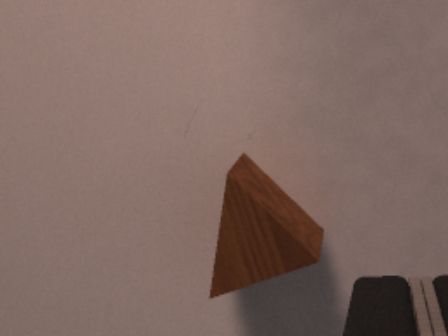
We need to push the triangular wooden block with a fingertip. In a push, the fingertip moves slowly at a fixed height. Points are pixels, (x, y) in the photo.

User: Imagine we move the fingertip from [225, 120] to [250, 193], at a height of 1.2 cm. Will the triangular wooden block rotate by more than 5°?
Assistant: No
